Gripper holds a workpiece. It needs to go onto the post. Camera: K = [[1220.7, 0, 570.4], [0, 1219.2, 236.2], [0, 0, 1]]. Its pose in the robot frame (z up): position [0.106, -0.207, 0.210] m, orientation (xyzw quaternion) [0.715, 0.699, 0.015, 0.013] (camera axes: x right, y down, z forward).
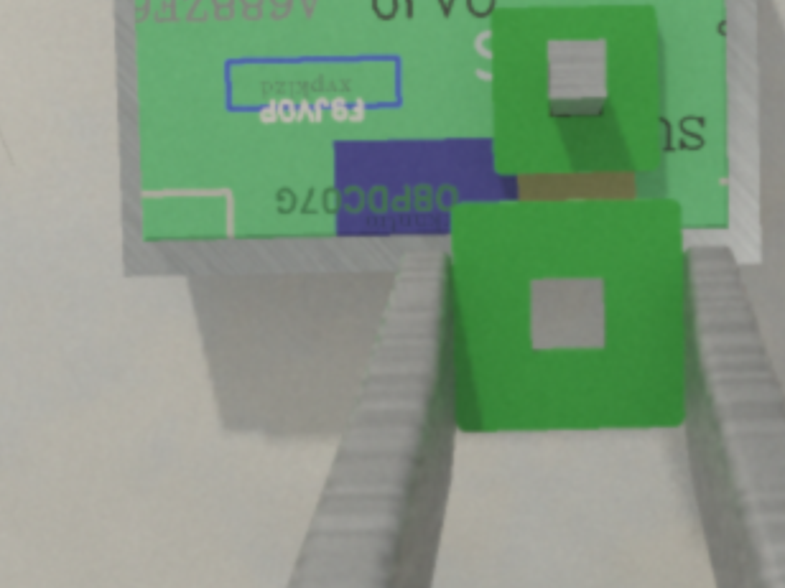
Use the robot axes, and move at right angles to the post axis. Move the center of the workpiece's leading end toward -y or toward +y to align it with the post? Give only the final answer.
+y
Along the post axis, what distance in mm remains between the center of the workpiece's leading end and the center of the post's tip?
Unclear when looking along the axis: roughly 7 to 22 mm. A side view would help.
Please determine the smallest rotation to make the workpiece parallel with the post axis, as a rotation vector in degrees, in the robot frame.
[2, 0, 0]
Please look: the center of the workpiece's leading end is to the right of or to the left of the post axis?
left
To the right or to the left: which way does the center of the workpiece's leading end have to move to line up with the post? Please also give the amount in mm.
right, 1.1 mm
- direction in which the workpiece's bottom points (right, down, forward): [-0.03, -0.04, 1.00]
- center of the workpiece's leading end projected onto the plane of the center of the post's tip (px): (567, 298)
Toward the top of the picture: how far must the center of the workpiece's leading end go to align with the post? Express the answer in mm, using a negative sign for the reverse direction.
+26.5
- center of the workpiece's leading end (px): (567, 311)
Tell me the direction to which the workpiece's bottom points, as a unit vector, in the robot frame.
[0.00, -0.03, -1.00]
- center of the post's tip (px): (577, 69)
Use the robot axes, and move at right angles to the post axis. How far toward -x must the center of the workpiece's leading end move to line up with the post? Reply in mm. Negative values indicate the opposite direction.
+26.5
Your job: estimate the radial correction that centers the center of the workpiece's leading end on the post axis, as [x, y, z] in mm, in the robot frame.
[-26.5, 1.7, 0.0]
